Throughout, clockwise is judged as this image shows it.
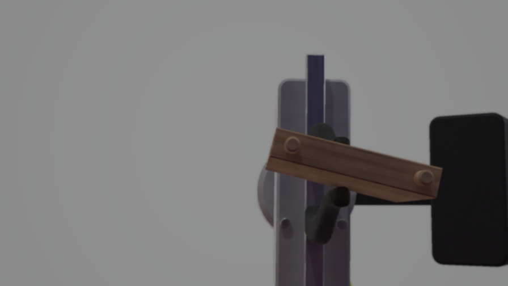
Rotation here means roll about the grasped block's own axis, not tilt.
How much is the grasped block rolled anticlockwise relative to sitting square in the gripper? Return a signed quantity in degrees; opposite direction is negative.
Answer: -13
